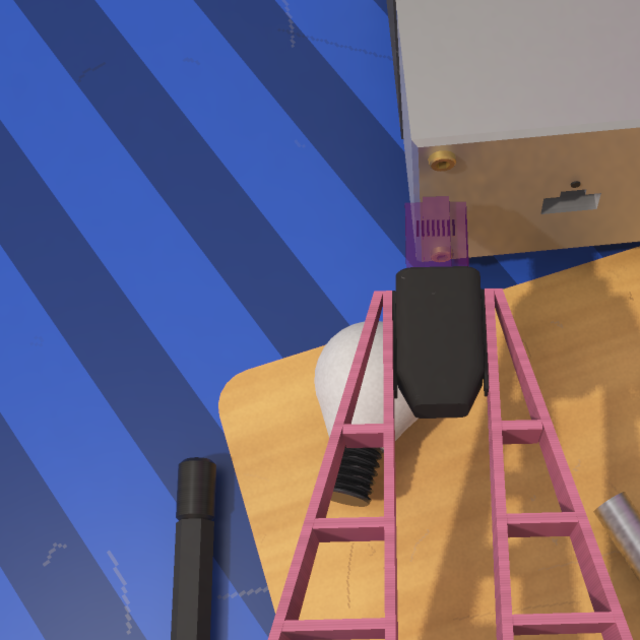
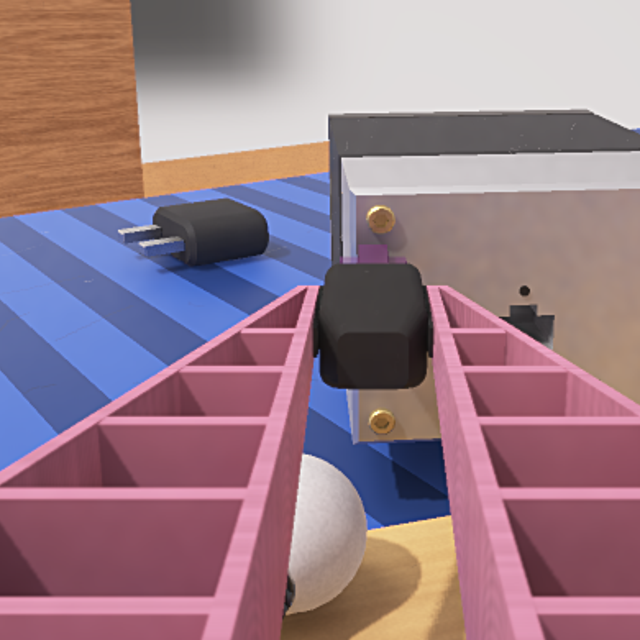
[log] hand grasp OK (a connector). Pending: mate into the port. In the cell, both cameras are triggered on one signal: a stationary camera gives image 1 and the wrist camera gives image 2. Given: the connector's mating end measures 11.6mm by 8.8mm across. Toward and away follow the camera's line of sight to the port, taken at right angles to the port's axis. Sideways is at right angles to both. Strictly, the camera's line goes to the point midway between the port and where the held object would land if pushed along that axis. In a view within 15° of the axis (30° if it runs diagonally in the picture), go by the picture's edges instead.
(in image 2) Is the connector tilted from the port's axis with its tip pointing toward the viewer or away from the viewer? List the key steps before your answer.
If it were straight, the connector would be seen about 18° from end-on
It's seen about 17° from end-on
Its rear end leans 18 - 17 = 1° toward the viewer, so its tip points away from the viewer
=> Away
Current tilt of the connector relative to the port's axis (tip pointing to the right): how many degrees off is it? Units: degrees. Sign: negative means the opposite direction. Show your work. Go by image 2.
Tip at (373, 274)
30 mm back along its center line: (373, 334)
If it were straight, that would be at (388, 334)
The difference has a component of 14.2 px to the left
At about 6.77 px/mm, that's 14.2 / 6.77 = 2.1 mm
Its rear end leans asin(2.1 / 30) = 4° that way, so its tip points to the right
=> +4
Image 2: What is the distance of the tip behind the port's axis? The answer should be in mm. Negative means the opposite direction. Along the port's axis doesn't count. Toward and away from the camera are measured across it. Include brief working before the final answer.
Image 2: tip at (373, 274), port at (522, 333)
Image 1: tip at (435, 209), port at (570, 203)
Let g be the gap along the axis, d the offset away from image 2's camera, and s the offset to the right in image 2
s ≈ -20.1 mm
In image 2 it looks -22.6 mm out along the axis: 0.41 g + 0.9 d + 0.12 s = -22.6
In image 1 it looks -3.6 mm out along the axis: 0.89 g + 0.44 d - 0.11 s = -3.6
Solving: g = 5.9 mm, d = -25.1 mm
=> -25.1
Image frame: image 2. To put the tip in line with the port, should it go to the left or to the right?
Right
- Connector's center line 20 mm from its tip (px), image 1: (438, 305)
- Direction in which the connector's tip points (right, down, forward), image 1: [-0.03, -0.94, 0.35]
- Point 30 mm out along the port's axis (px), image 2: (565, 399)
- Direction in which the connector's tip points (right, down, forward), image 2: [0.00, -0.27, 0.96]
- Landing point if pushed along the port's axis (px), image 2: (370, 264)
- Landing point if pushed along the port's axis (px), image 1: (432, 181)
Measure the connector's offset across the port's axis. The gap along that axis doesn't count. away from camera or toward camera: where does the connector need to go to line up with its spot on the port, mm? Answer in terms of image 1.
away from camera, 17.9 mm
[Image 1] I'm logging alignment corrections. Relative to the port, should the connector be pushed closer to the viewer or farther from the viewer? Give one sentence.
It should be pushed farther from the viewer.
